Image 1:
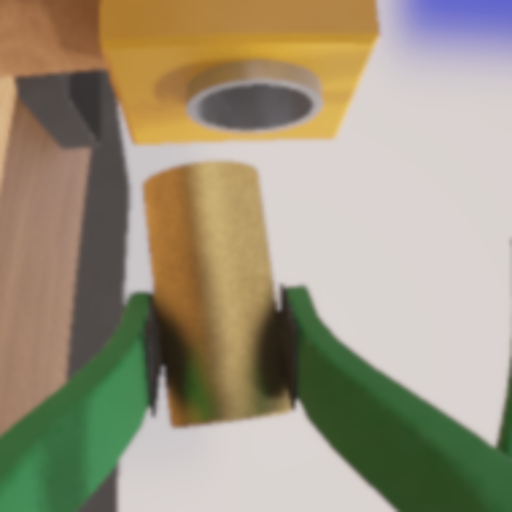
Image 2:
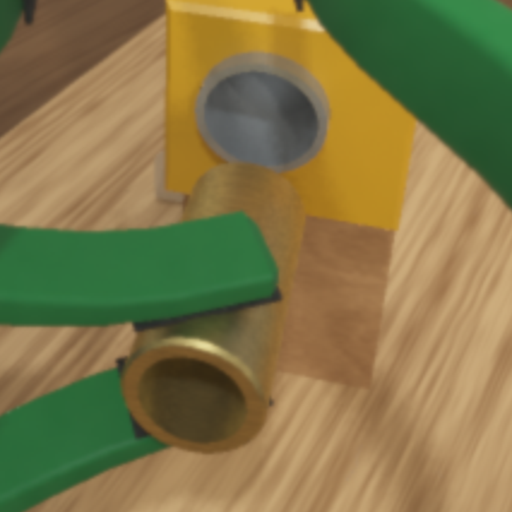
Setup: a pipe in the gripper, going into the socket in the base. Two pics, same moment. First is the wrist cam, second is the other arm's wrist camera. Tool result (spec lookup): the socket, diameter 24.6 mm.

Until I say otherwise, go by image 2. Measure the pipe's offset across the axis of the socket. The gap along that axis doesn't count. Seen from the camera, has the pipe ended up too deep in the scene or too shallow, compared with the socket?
Too deep

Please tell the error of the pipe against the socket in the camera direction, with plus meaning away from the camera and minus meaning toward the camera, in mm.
+11.4 mm

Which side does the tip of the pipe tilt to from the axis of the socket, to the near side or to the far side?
far side
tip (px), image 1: (200, 180)
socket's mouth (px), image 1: (254, 108)
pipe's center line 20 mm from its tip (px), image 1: (212, 276)
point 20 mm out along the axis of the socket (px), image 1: (259, 199)
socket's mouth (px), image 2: (260, 119)
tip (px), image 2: (246, 211)
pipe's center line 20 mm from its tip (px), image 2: (227, 278)
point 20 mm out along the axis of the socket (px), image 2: (242, 181)
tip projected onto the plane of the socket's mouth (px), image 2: (260, 163)
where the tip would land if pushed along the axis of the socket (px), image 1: (198, 111)
